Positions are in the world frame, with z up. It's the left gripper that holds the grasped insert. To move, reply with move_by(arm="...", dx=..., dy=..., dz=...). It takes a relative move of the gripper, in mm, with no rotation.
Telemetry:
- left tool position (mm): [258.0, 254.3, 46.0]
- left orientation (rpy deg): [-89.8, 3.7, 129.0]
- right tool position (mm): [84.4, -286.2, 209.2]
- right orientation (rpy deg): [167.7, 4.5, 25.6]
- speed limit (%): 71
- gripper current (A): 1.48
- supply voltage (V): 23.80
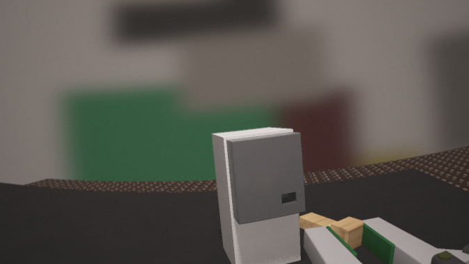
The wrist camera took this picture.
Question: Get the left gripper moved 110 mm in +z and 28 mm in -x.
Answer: move_by(arm="left", dx=-28.0, dy=0.0, dz=110.0)
